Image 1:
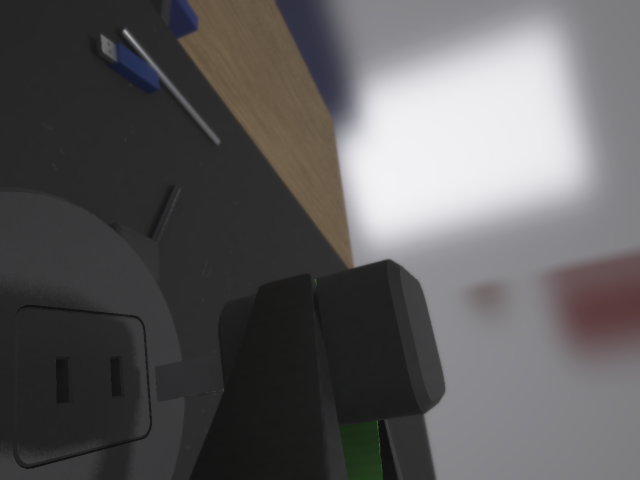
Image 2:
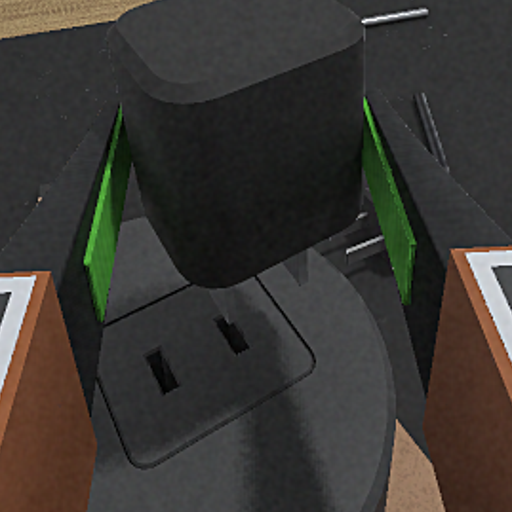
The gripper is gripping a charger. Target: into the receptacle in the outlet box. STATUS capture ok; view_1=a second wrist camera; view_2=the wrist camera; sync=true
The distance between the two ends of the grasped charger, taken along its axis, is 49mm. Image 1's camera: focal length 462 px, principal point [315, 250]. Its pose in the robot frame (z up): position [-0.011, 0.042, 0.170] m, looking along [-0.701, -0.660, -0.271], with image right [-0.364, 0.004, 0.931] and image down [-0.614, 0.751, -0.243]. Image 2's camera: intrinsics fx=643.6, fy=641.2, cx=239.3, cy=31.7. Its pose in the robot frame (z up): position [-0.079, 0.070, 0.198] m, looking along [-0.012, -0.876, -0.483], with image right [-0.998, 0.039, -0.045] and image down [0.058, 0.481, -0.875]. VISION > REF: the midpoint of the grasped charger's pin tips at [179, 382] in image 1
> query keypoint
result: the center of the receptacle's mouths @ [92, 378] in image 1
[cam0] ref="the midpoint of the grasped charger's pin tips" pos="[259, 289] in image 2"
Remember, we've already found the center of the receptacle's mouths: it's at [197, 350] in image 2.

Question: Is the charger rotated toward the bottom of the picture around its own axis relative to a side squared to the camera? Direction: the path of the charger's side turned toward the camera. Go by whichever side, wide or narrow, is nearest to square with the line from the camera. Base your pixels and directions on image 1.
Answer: No

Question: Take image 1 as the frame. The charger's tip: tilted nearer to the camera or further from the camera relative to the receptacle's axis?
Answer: Further

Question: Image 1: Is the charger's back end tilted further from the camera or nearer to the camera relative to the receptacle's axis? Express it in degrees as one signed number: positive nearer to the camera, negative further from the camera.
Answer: +2

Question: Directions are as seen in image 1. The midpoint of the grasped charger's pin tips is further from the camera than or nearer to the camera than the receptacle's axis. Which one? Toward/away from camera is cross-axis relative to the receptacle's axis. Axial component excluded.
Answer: Further

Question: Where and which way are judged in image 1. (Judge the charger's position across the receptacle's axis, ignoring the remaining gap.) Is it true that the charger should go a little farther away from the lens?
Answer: No

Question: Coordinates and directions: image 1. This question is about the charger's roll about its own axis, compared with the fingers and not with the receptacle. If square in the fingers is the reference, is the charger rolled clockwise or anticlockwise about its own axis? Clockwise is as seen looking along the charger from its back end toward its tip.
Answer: Anticlockwise
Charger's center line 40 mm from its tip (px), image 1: [372, 343]
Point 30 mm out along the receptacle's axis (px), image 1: [235, 348]
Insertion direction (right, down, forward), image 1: [-0.93, 0.24, 0.27]
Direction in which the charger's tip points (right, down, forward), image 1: [-0.92, 0.25, 0.31]
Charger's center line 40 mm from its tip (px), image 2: [237, 79]
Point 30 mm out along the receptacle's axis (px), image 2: [181, 215]
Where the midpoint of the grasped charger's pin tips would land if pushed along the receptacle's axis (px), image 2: [261, 336]
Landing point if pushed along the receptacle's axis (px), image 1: [131, 391]
